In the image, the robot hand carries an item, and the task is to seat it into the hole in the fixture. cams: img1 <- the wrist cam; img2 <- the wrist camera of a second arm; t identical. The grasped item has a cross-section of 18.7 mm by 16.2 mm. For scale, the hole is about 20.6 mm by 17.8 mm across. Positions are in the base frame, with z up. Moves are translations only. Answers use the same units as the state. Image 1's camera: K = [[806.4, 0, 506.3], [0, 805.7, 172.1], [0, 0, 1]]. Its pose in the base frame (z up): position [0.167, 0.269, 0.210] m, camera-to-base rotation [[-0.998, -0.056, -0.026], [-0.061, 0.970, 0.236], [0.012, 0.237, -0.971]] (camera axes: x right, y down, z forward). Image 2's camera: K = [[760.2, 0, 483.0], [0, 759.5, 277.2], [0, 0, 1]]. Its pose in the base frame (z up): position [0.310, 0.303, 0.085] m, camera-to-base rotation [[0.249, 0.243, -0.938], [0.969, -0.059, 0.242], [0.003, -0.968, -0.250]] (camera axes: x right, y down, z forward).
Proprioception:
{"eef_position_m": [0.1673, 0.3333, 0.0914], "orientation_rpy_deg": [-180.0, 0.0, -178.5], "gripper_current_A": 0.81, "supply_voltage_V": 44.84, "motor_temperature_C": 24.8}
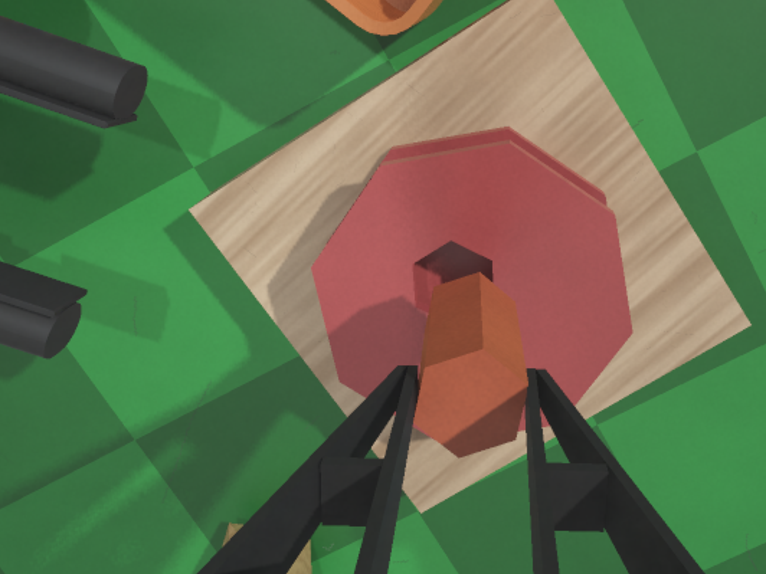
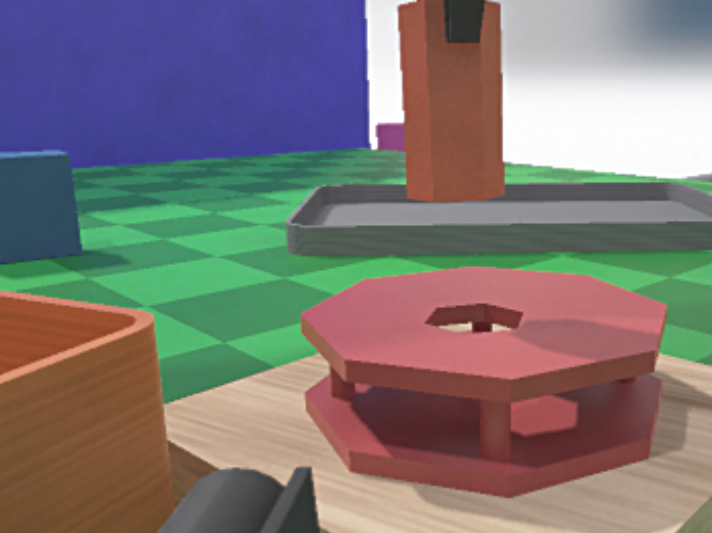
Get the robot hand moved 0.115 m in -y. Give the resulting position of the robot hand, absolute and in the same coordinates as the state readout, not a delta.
[0.1673, 0.2183, 0.0914]
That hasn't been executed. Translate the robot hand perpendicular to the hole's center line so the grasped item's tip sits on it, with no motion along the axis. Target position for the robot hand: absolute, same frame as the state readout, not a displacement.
[0.1716, 0.3360, 0.0914]
